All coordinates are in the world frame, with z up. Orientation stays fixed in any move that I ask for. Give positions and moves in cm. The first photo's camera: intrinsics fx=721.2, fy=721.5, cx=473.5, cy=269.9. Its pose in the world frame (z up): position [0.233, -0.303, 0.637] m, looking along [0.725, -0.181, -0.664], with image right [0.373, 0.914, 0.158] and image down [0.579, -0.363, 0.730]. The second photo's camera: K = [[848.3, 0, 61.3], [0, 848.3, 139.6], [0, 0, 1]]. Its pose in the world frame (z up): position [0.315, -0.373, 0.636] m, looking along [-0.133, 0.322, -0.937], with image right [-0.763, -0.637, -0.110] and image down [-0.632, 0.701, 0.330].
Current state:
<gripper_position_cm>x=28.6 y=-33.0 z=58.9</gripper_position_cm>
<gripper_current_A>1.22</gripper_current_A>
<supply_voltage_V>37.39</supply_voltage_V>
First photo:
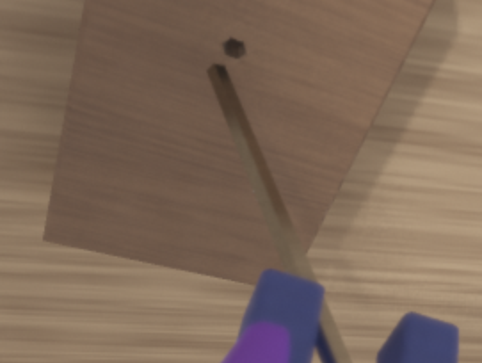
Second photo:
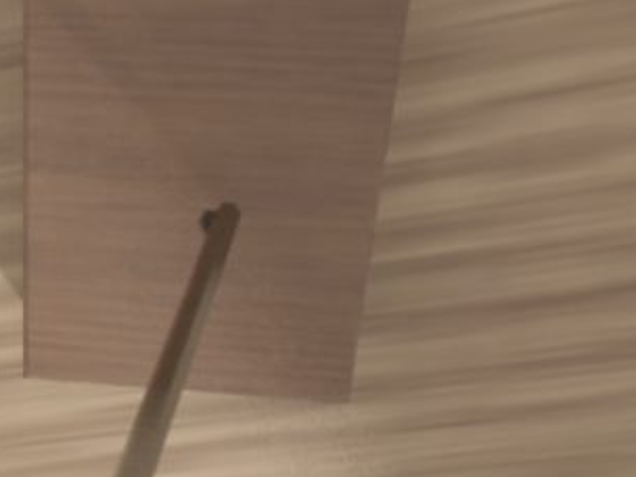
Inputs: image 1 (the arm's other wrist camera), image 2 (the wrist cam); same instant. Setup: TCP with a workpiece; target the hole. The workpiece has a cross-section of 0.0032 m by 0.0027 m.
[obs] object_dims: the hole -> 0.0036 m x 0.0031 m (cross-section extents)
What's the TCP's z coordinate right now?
58.9

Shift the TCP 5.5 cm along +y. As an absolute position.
x=28.6 y=-27.5 z=58.9
